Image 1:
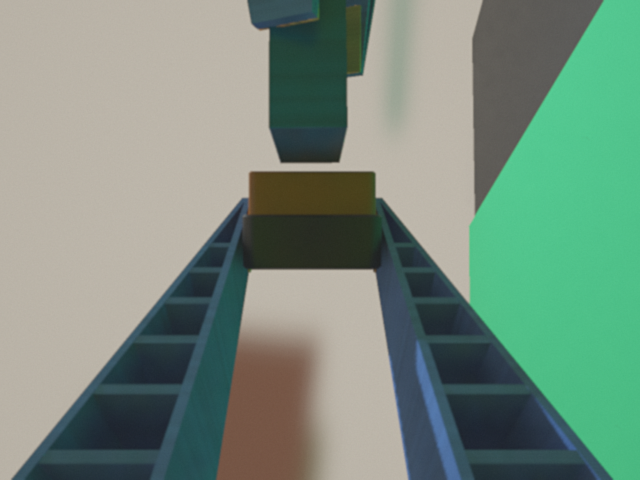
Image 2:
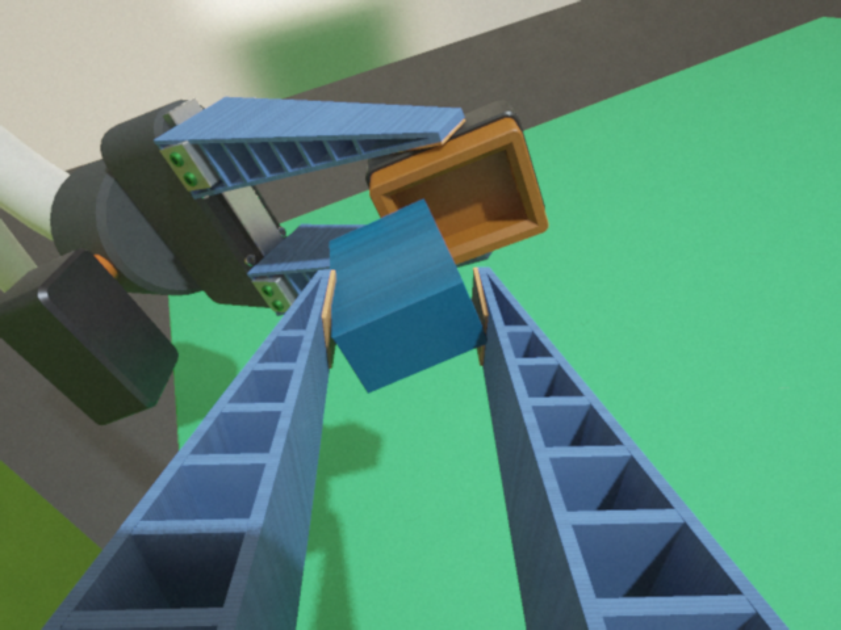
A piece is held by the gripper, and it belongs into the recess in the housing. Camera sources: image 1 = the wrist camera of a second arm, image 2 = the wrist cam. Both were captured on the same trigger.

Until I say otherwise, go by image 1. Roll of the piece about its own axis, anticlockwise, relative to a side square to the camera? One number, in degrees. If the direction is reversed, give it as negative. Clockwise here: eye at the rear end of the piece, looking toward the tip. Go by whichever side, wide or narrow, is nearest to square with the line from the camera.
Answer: -1

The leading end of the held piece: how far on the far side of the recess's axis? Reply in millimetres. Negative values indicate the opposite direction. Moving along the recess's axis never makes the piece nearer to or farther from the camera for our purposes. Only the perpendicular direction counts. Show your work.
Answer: Image 1: tip at (309, 148), recess at (312, 178)
Image 2: tip at (388, 245), recess at (461, 211)
Let g be the gap along the axis, d the offset away from image 1's camera, and s the offset to the right in image 1
s ≈ -0.8 mm
In image 1 it looks 7.2 mm out along the axis: 1.0 g - 0.09 d = 7.2
In image 2 it looks -21.3 mm across the axis (right is positive): 0.99 d + 0.14 s = -21.3
Solving: g = 5.3 mm, d = -21.4 mm
So: -21.4

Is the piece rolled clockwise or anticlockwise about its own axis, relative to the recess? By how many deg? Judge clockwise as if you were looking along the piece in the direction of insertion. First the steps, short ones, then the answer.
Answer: Across its tip, its midline runs from (275, 148) to (343, 148)
Matched to the recess, that would run from (275, 148) to (343, 148)
So it's rolled about 0°
So: 0°

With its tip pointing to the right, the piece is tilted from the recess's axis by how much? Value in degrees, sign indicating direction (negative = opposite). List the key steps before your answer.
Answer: Tip at (309, 148)
30 mm back along its center line: (308, 31)
If it were straight, that would be at (309, 21)
The difference has a component of 0.9 px to the left
At about 4.1 px/mm, that's 0.9 / 4.1 = 0.2 mm
Its rear end leans asin(0.2 / 30) = 0° that way
So: 0

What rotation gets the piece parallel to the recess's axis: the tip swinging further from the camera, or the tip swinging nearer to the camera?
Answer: Further

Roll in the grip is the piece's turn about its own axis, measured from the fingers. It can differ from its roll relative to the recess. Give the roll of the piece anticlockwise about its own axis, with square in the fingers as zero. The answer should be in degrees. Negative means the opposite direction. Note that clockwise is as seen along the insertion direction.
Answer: 22
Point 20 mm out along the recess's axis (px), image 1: (312, 110)
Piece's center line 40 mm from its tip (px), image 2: (409, 325)
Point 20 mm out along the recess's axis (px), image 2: (469, 245)
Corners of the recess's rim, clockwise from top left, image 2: (390, 198), (507, 151), (529, 222), (420, 263)
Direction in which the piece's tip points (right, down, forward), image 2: [-0.14, -0.51, 0.85]
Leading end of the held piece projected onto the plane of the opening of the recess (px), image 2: (388, 236)
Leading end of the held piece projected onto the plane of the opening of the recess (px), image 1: (309, 170)

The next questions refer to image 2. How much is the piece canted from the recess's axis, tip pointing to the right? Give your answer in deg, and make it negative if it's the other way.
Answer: -8

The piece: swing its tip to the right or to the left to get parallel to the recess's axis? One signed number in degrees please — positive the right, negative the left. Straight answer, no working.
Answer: 8
